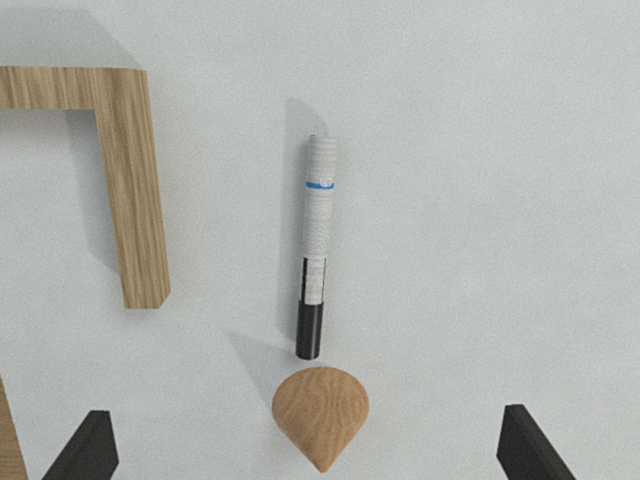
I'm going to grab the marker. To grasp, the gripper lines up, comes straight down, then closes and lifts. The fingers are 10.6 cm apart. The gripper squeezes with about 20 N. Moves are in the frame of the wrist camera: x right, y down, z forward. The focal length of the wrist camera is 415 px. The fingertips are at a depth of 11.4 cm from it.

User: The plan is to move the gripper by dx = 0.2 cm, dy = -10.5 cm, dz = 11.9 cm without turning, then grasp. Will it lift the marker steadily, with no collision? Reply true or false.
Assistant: true

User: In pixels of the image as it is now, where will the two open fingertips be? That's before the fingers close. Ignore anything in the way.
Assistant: (224, 148) and (412, 148)

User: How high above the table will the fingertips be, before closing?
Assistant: 0.7 cm
